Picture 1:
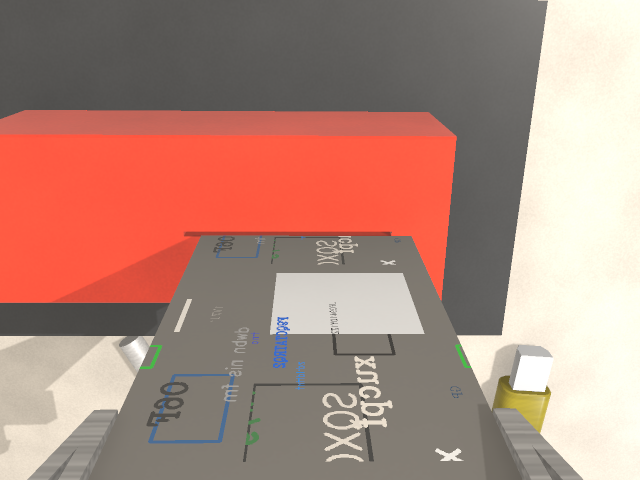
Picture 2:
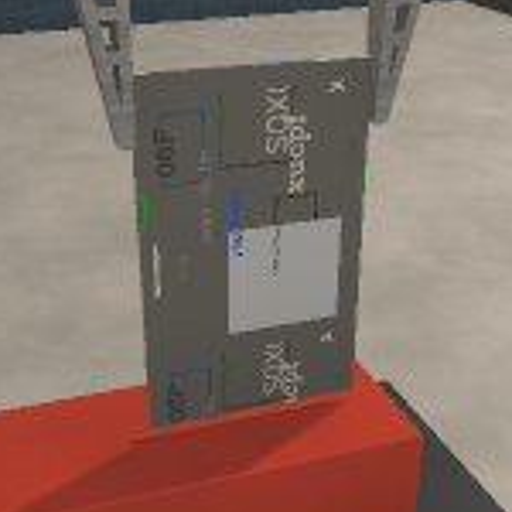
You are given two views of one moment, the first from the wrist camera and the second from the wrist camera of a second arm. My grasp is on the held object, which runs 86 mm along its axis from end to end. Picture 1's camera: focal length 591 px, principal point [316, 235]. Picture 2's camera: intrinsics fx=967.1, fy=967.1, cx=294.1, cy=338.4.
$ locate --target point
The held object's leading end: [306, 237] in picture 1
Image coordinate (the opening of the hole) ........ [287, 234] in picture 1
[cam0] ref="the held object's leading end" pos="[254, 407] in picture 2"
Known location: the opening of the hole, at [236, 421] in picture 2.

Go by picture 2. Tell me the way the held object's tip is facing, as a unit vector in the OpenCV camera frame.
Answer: [-0.02, 0.87, 0.49]

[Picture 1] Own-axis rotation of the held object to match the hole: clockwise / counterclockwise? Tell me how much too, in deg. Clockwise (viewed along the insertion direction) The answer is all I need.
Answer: 0 degrees

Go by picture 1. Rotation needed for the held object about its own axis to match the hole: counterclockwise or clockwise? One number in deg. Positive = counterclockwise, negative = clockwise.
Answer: 0

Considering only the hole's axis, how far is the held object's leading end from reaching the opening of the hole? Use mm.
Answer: 3.0 mm

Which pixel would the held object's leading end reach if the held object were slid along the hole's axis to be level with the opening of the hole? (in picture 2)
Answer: [254, 417]

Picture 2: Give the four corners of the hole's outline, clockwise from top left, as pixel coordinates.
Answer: [133, 441], [331, 401], [333, 403], [134, 444]

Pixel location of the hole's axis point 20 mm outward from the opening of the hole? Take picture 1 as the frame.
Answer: [285, 265]

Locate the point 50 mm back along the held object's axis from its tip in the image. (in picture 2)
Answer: [254, 224]

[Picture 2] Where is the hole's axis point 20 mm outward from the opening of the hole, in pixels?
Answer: [236, 353]

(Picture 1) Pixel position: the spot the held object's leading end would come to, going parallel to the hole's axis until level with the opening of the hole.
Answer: [306, 233]

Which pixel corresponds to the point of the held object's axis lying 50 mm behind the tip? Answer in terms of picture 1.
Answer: [306, 338]
